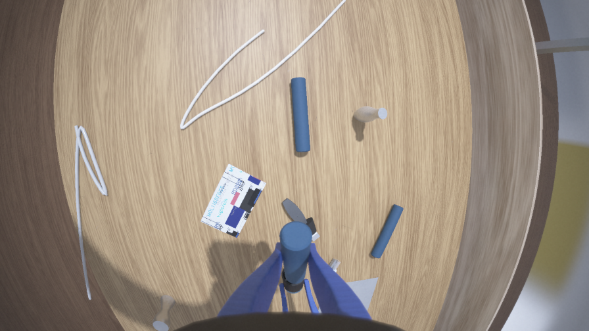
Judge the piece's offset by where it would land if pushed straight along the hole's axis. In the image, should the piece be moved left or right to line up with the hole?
Left
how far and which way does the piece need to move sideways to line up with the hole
1.7 mm left
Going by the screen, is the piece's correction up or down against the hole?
The correction is up on the screen.
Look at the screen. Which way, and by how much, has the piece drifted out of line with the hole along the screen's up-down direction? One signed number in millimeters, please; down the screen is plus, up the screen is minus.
+2.8 mm
